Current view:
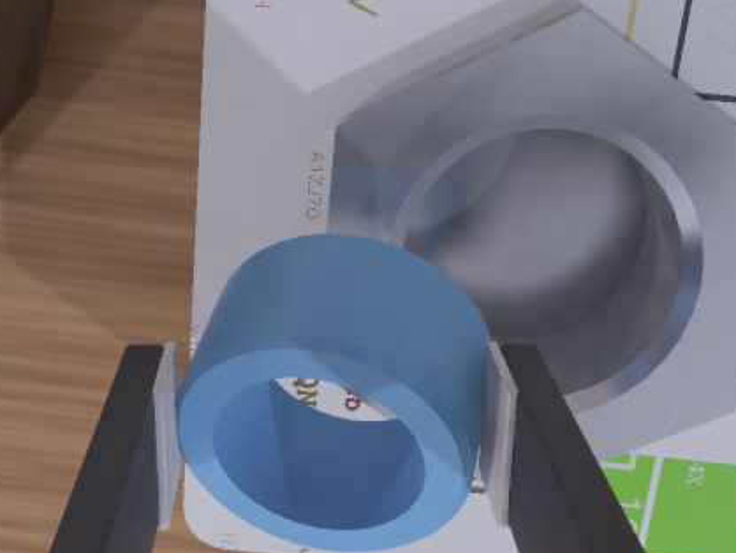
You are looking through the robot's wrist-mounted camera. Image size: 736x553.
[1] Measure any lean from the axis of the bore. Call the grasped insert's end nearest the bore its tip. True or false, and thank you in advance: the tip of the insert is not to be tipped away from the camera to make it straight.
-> False
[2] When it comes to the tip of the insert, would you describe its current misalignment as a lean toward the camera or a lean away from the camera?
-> Toward
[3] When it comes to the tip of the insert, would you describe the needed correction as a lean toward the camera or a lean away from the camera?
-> Away
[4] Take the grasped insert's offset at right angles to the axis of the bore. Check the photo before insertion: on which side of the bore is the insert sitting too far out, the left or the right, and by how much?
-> The left, 23.2 mm
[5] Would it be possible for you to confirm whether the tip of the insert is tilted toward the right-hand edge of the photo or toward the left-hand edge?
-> It is tilted toward the right-hand edge.
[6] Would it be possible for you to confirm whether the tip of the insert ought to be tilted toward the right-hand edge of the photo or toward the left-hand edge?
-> It ought to be tilted toward the left-hand edge.
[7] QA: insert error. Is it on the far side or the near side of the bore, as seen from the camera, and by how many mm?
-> Far side, 1.9 mm
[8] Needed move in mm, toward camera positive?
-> 1.9 mm
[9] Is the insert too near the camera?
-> No
